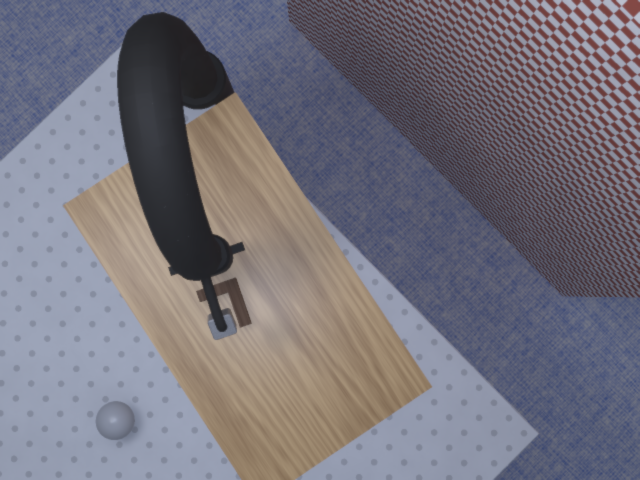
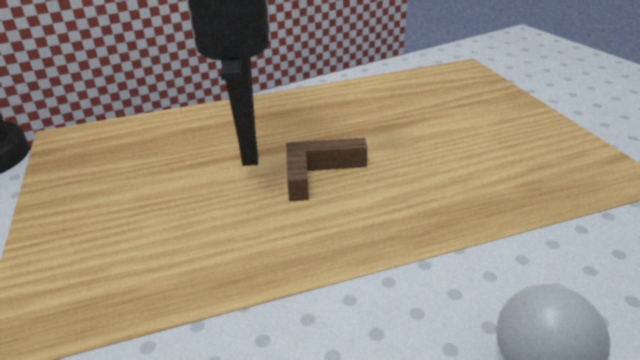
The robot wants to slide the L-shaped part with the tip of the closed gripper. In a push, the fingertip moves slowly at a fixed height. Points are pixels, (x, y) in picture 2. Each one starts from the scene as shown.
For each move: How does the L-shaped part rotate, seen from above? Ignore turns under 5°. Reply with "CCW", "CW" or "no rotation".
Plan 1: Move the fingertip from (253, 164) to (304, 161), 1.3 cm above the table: no rotation
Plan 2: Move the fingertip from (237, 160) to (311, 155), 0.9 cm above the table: CW
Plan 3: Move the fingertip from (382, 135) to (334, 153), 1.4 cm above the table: CW
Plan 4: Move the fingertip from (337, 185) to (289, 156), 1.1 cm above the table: CW
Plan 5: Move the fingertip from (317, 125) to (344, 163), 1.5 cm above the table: CW
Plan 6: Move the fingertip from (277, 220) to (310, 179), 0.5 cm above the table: no rotation
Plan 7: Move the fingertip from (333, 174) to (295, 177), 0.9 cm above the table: CW
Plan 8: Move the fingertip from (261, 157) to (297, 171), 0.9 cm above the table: CCW
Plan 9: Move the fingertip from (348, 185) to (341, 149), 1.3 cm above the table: CCW
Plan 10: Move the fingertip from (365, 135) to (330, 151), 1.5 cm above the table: CW
